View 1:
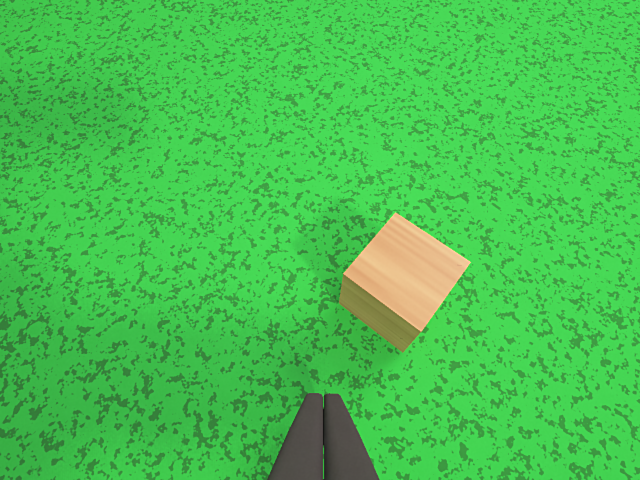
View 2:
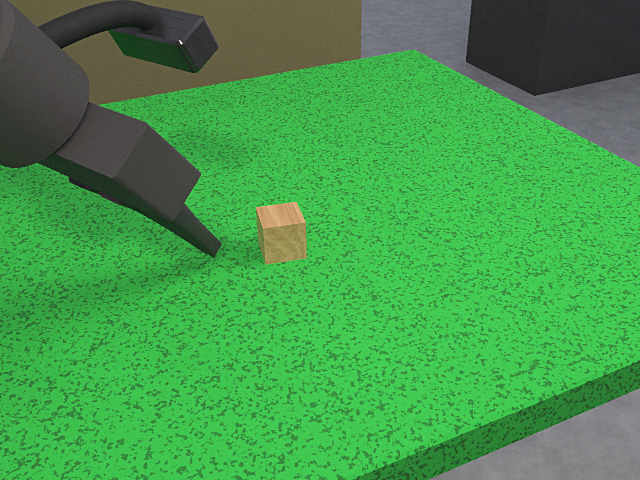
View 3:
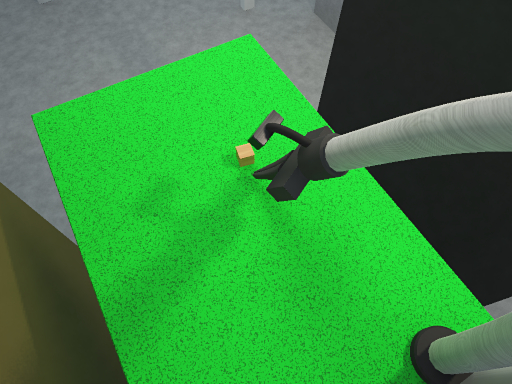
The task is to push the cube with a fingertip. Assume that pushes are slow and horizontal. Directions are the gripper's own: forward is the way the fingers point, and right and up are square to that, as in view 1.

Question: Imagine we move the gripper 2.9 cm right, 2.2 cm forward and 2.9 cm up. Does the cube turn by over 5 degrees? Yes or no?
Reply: Yes
